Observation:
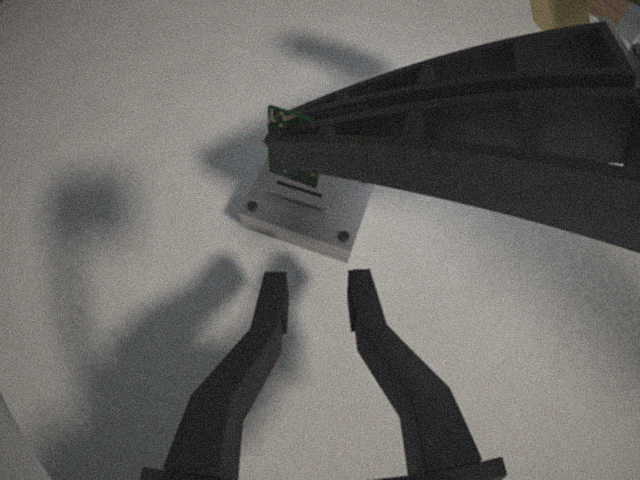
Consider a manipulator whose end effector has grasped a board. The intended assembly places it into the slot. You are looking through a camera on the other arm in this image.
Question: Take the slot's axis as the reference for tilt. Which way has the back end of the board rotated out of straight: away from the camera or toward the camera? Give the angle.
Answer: Toward the camera, 2°

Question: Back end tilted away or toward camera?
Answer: toward

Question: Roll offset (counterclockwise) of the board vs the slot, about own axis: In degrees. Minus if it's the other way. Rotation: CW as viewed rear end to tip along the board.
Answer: 0

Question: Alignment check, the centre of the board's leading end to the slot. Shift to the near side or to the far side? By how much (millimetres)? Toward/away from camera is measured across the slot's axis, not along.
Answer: 2.3 mm to the far side

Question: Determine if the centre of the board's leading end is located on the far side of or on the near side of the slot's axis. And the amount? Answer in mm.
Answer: 2.3 mm to the near side

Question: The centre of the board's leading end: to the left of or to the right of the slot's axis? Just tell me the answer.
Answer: Left

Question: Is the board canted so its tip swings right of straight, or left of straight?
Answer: Left

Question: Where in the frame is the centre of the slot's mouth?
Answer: (298, 188)

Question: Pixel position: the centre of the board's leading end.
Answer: (292, 178)

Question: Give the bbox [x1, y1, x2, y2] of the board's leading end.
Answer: [268, 168, 317, 189]

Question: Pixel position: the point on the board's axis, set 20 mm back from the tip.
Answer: (294, 152)

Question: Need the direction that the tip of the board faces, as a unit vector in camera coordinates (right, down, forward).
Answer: [-0.12, 0.37, 0.92]

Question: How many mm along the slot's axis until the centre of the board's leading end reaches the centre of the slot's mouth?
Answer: 12.6 mm

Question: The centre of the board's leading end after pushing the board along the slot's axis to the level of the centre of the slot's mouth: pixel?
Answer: (293, 193)

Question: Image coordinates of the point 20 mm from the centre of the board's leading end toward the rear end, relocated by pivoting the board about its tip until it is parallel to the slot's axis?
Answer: (290, 151)
